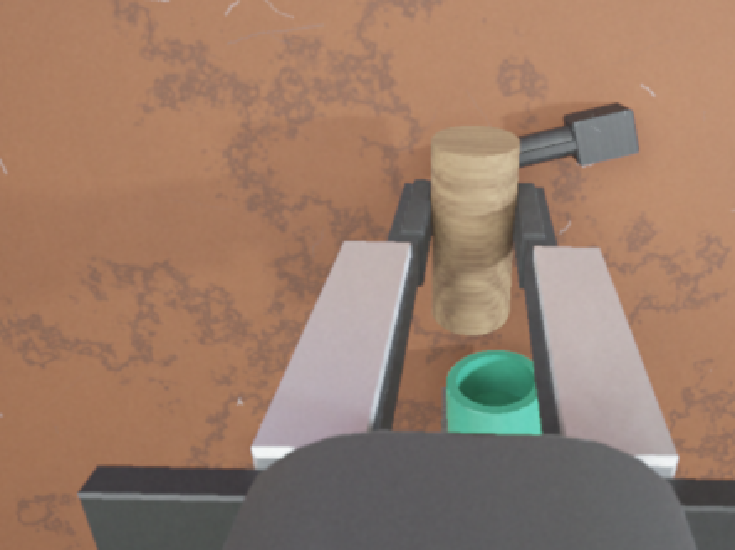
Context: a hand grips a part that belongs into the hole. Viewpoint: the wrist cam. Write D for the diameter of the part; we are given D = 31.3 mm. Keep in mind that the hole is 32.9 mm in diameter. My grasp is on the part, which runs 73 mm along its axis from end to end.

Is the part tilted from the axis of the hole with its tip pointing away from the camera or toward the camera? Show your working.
If it were straight, the part would be seen about 60° from end-on
It's seen about 52° from end-on
Its back end leans 60 - 52 = 8° toward the camera, so its tip points away from the camera
Answer: Away
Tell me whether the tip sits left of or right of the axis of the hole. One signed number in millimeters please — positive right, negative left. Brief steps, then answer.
Tip at [470, 309], hole at [495, 379]
Gap along the axis ≈ 34.2 mm
Pushed straight in, it lands at [472, 381]
Its miss has a component of 22.9 px left
Scale that way ≈ 2.37 px/mm
Offset = 22.9 / 2.37 = 9.7 mm
Answer: -9.7
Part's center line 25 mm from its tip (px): [472, 256]
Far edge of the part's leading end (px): [470, 285]
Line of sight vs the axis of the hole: 53 degrees
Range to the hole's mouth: 24.9 cm
